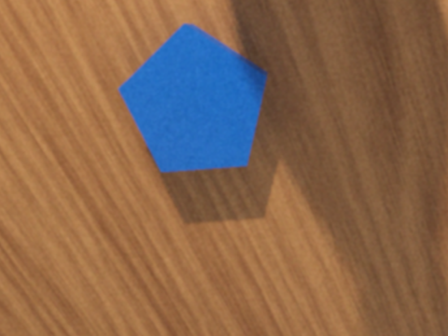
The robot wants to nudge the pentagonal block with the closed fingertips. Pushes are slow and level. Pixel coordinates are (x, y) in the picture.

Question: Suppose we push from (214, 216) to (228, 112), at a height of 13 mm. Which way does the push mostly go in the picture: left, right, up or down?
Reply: up

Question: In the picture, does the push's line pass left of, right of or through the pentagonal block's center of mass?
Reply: Right of it

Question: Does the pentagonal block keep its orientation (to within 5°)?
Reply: No
